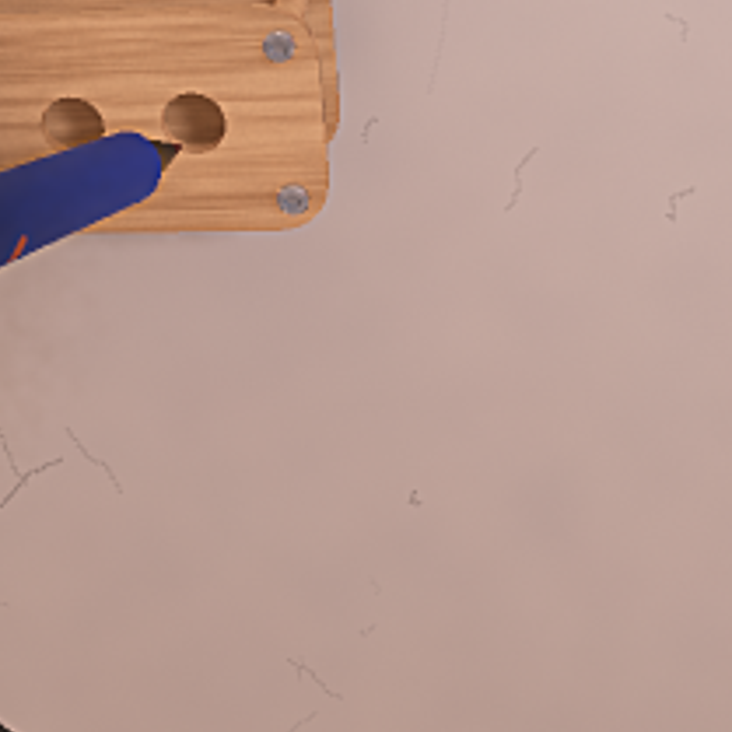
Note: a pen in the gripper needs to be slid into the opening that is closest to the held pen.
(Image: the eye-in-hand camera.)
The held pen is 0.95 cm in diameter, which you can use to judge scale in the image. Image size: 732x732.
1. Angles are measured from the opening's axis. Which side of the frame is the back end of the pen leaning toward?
Left
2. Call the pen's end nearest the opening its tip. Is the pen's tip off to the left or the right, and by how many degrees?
The right, 16°
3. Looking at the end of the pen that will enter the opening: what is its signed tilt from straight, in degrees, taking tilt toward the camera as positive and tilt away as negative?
-13°
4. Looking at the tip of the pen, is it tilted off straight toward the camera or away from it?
Away
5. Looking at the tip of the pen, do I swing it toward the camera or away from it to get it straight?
Toward
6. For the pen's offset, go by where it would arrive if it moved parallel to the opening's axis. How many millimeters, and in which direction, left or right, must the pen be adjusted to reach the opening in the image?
1 mm, right
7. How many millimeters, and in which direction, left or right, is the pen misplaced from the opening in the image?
1 mm, left
